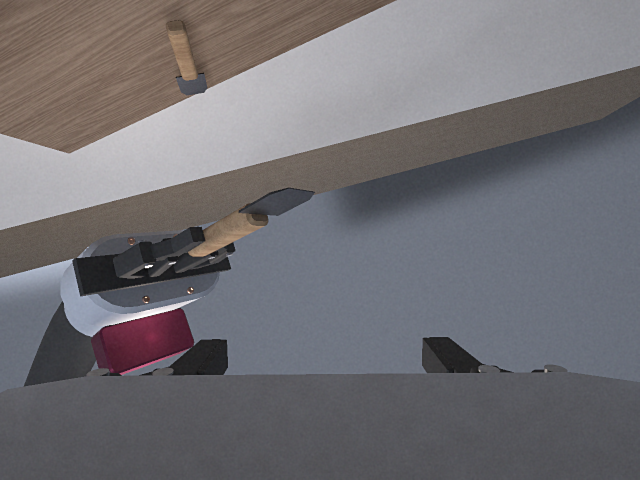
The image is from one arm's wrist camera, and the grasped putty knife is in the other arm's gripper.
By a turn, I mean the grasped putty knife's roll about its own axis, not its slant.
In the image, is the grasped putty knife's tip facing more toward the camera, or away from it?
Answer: toward
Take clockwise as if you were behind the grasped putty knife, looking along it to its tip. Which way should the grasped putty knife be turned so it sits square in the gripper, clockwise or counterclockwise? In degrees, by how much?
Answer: 5° clockwise
